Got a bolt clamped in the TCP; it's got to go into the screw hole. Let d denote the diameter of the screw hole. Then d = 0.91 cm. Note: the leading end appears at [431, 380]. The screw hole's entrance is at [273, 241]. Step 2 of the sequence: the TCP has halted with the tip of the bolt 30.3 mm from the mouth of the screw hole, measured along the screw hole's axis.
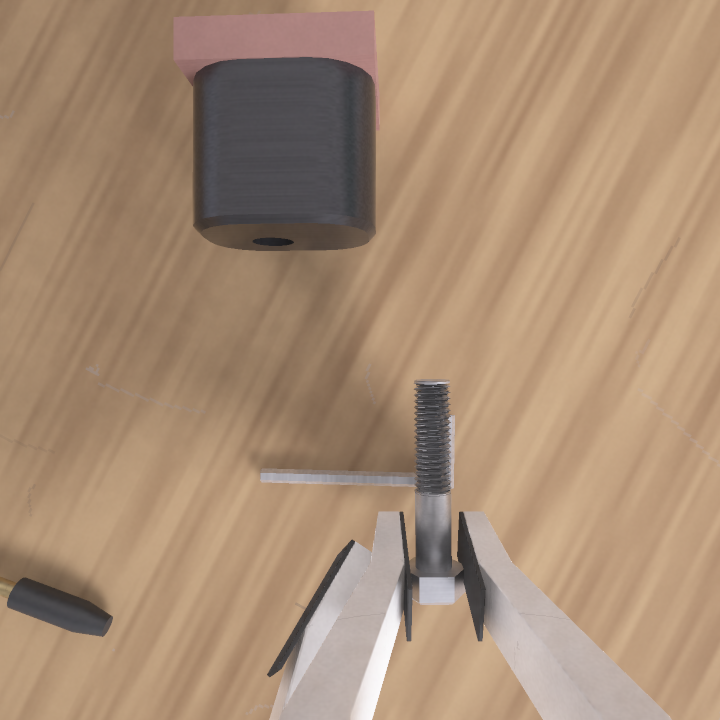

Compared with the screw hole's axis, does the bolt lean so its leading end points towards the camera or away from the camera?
Towards
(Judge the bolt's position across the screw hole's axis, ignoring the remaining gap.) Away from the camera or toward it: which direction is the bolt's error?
Toward the camera.
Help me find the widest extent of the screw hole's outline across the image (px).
42 px
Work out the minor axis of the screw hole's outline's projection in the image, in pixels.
8 px
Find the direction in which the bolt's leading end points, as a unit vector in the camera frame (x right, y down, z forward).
[-0.01, -1.00, -0.04]
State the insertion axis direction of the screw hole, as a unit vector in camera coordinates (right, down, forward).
[0.00, -1.00, 0.02]
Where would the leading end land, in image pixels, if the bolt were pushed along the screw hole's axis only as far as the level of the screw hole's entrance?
[431, 237]
